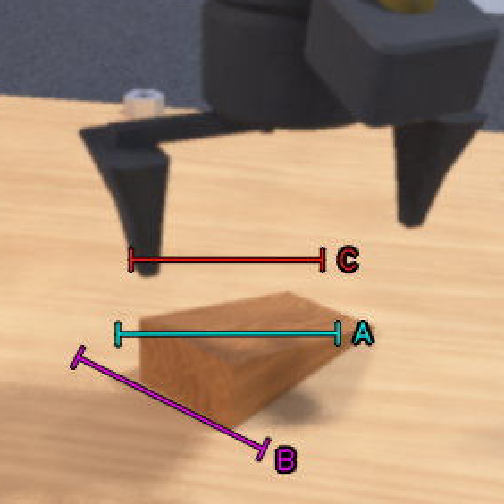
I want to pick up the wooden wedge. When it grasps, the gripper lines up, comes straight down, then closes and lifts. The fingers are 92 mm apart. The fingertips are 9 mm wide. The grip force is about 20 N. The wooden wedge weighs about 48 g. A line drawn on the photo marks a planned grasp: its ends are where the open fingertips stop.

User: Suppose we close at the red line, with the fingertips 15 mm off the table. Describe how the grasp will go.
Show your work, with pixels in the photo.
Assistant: Open fingertips: [131, 259] and [322, 259]
Way in: clear.
Between the pads: nothing. They close 38 mm to the side of it.
Answer: The fingers miss it, and close on air.
